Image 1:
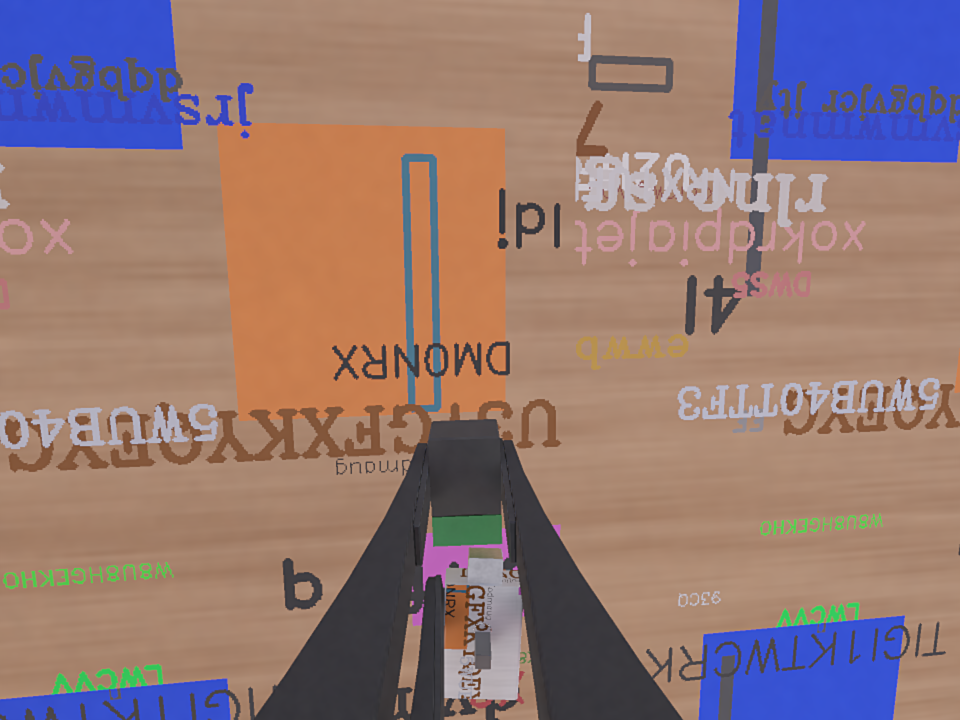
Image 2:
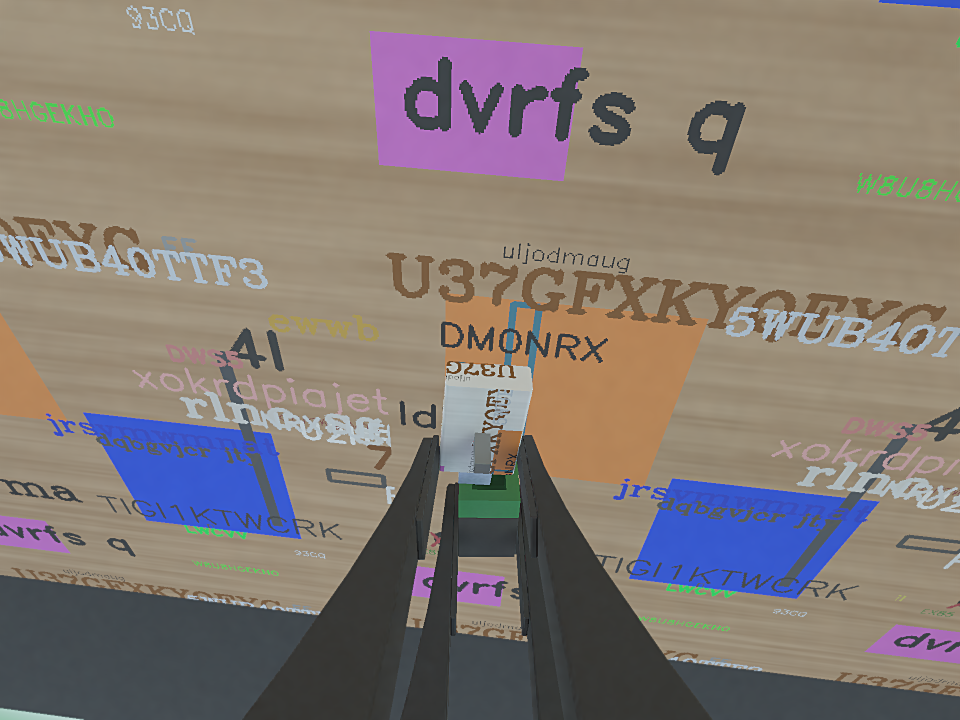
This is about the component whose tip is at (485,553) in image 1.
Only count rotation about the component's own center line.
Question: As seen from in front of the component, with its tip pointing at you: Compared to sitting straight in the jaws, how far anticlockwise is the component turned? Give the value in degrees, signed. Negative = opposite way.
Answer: 0.3
